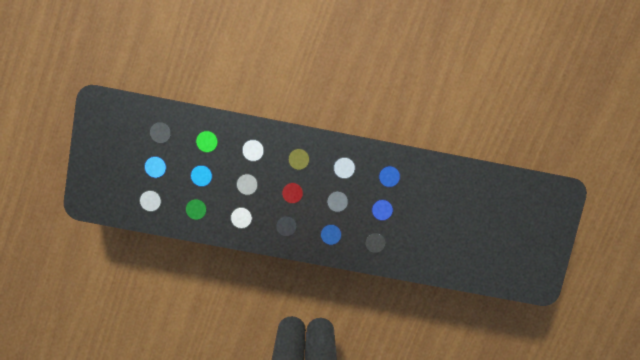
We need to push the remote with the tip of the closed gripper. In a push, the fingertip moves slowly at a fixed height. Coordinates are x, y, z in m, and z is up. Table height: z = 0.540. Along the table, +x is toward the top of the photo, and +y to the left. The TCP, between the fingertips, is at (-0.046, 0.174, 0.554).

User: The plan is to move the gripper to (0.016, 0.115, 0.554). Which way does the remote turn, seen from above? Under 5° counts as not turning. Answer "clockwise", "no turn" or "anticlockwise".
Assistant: anticlockwise

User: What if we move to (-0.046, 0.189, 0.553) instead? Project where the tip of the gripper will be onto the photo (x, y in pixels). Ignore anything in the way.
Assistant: (267, 334)
